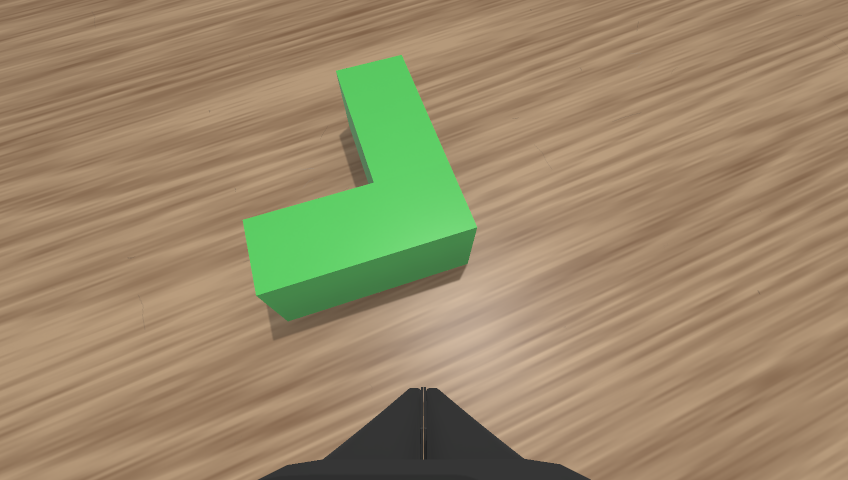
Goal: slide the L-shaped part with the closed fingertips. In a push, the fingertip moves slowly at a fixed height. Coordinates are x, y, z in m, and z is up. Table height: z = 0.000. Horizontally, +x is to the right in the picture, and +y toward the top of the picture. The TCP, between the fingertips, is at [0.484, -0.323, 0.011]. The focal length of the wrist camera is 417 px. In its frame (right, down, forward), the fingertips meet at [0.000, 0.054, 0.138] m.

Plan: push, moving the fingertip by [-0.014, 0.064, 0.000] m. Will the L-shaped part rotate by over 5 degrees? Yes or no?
No
